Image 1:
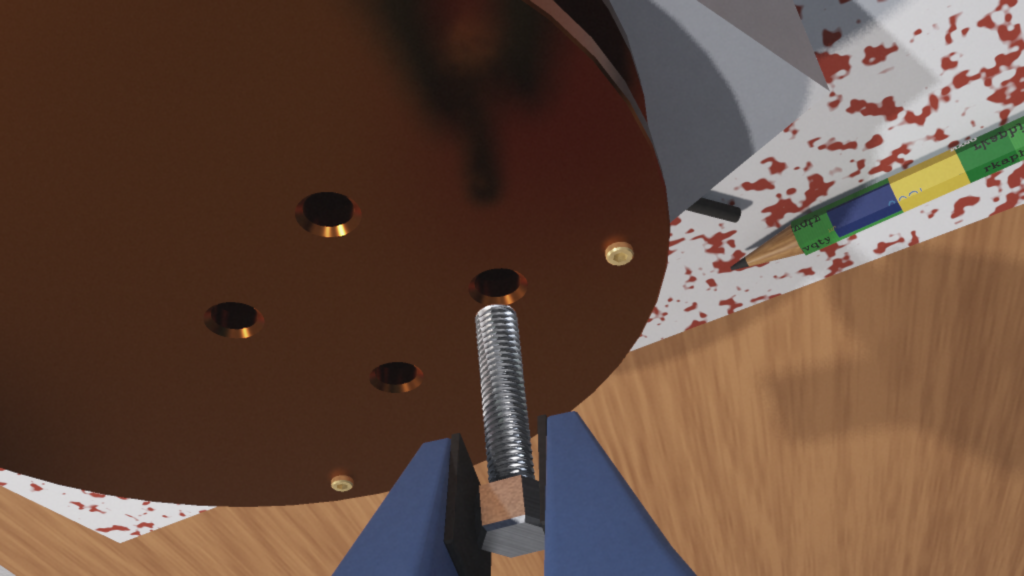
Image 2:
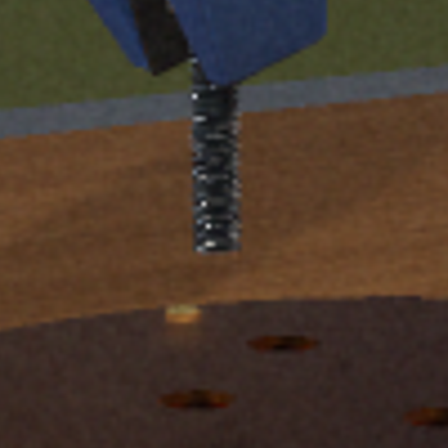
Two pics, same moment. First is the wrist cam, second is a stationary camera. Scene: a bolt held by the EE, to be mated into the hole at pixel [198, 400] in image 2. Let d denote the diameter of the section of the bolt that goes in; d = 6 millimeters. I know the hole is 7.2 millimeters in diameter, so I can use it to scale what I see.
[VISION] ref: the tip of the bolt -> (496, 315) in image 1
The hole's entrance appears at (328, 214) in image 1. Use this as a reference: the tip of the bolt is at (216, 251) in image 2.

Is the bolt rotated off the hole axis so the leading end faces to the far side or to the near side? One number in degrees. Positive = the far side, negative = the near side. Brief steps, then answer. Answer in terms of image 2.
If it were straight, the bolt would be seen about 79° from end-on
It's seen about 79° from end-on
Its rear end leans 79 - 79 = 0°
Answer: 0

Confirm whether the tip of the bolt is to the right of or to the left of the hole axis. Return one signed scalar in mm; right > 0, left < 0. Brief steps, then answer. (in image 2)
Leading end at (216, 251), hole at (198, 400)
Gap along the axis ≈ 12.0 mm
Pushed straight in, it lands at (218, 351)
Its miss has a component of 21.1 px right
Scale that way ≈ 8.7 px/mm
Offset = 21.1 / 8.7 = 2.4 mm
Answer: 2.4

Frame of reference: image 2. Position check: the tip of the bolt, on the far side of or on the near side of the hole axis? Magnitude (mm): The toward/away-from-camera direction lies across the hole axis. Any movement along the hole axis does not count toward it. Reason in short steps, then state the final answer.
Image 2: leading end at (216, 251), hole at (198, 400)
Image 1: leading end at (496, 315), hole at (328, 214)
Let g be the gap along the axis, d the offset away from image 2's camera, and s the offset to the right in image 2
s ≈ 2.4 mm
In image 2 it looks 17.4 mm out along the axis: 0.97 g + 0.23 d = 17.4
In image 1 it looks 23.7 mm across the axis (right is positive): 0.99 d - 0.15 s = 23.7
Solving: g = 12.2 mm, d = 24.3 mm
Answer: 24.3 mm to the far side
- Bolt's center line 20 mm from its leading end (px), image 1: (507, 438)
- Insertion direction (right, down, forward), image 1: [-0.08, -0.77, 0.64]
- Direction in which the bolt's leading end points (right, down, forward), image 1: [-0.09, -0.77, 0.63]
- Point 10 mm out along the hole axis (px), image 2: (196, 312)
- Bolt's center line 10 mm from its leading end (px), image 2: (215, 167)
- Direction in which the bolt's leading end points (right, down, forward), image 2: [0.00, 0.96, 0.26]
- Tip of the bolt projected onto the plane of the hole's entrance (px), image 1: (490, 251)
